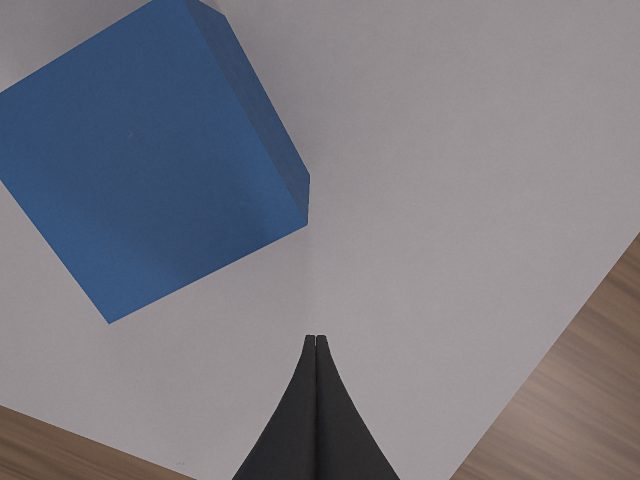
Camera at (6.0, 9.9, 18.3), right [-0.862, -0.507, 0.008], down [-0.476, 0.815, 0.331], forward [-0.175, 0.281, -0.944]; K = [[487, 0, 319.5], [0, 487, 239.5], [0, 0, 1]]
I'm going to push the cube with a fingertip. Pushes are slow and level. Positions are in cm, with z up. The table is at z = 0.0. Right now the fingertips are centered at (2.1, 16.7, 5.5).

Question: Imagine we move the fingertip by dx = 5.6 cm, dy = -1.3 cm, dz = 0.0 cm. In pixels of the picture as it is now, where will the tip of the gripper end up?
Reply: (164, 220)

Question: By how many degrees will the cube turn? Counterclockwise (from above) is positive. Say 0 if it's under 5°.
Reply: -10

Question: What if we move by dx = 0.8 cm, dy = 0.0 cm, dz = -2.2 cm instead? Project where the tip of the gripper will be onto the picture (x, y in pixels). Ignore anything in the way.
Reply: (296, 300)

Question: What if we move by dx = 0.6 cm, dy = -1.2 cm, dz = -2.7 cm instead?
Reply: (317, 269)

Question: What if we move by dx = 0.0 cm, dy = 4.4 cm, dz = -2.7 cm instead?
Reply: (256, 393)
